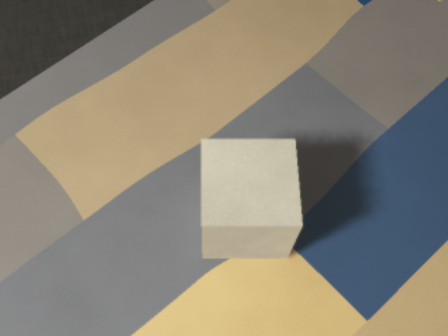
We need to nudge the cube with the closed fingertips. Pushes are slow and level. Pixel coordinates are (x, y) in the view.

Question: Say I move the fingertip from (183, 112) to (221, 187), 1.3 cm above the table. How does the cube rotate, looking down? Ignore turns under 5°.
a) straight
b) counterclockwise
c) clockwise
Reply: b
